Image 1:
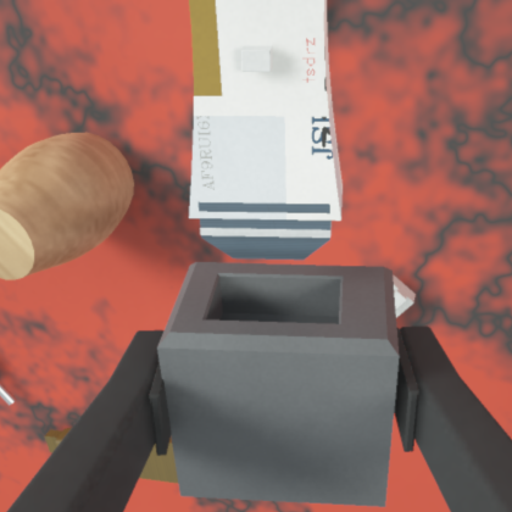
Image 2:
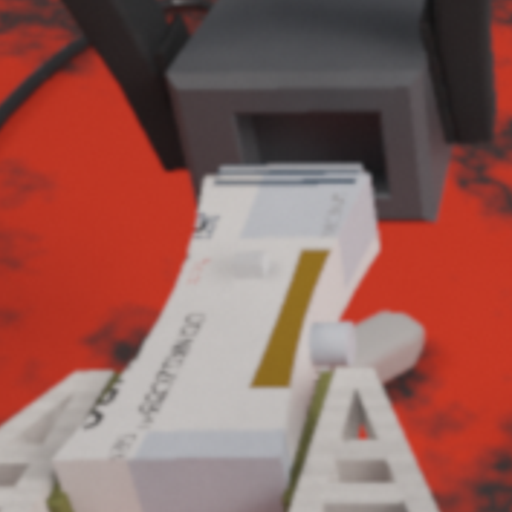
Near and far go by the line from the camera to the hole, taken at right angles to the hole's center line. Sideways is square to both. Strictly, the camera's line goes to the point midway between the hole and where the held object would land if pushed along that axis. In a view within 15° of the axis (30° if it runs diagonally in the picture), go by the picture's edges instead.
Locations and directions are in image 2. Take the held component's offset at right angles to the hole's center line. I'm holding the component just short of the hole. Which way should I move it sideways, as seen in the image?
Left.
